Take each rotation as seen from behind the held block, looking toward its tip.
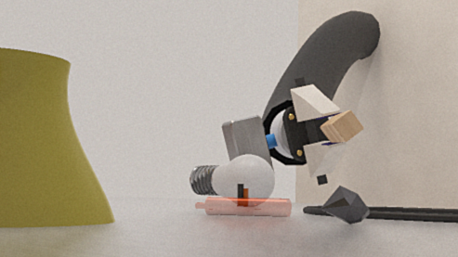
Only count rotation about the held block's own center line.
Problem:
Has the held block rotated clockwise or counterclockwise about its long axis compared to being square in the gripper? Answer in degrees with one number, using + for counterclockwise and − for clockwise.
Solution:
-24
